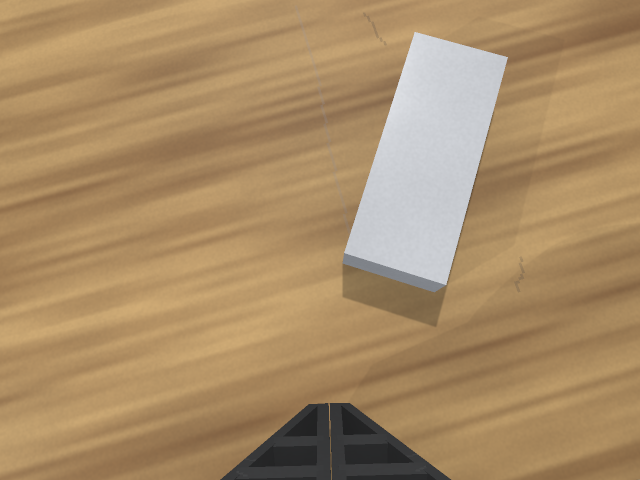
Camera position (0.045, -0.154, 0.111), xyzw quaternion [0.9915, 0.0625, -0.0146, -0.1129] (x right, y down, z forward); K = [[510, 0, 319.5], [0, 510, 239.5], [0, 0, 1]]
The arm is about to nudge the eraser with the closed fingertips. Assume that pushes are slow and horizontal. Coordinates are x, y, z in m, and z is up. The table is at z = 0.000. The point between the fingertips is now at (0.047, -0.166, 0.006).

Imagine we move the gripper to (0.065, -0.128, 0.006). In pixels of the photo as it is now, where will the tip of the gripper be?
(436, 242)

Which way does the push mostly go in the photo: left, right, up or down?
up

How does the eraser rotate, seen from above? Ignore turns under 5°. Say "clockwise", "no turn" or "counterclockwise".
counterclockwise
